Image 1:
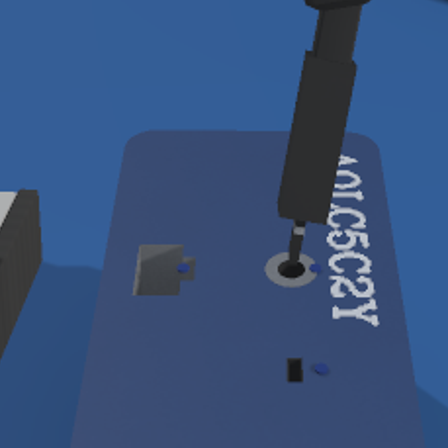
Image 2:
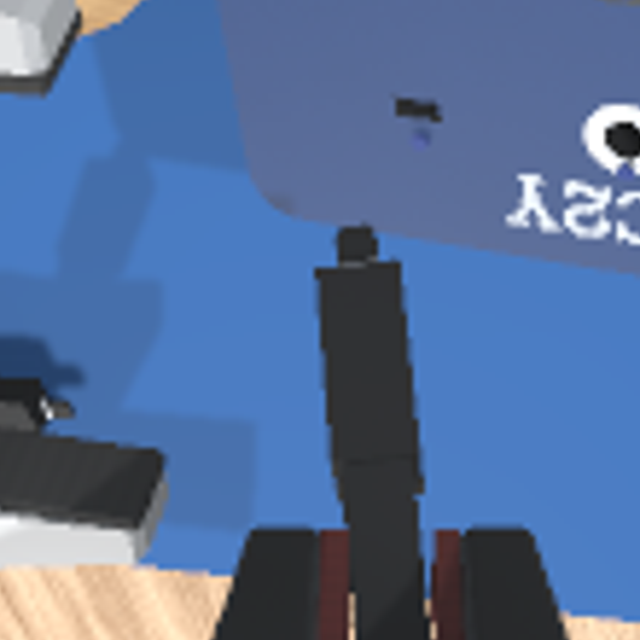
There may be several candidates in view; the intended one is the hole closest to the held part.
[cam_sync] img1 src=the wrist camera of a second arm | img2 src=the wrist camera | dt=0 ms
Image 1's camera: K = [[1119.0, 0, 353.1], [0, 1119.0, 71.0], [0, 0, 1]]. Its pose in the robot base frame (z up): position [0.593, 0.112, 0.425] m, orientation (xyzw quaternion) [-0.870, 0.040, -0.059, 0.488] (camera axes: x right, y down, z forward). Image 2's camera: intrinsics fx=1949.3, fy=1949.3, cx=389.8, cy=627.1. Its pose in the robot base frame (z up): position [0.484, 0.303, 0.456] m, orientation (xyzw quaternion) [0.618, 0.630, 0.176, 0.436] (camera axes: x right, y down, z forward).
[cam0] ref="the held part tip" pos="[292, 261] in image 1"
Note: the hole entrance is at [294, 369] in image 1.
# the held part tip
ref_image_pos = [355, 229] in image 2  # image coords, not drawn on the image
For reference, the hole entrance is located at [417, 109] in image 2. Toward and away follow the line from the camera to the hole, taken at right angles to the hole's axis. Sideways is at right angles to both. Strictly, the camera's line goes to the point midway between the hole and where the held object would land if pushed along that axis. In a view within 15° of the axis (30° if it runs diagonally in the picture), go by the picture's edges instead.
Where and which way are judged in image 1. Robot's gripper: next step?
Tilt the held part's tail end 8° left and 24° to the near side, pivoting on its tip. Move the held part 1.1 mm right and 0.6 mm to the near side. Then slide it straight in.
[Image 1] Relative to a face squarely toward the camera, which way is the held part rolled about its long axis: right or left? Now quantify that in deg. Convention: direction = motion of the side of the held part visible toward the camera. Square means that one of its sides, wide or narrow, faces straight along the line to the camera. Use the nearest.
6° right
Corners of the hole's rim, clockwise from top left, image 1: [288, 358], [300, 358], [301, 381], [288, 381]
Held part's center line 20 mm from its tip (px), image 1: [318, 124]
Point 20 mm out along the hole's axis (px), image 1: [299, 267]
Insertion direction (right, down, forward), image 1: [-0.06, 0.85, 0.52]
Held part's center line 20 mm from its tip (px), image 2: [370, 394]
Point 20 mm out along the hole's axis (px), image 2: [351, 233]
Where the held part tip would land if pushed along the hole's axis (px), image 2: [422, 102]
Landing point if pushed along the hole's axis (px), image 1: [287, 366]
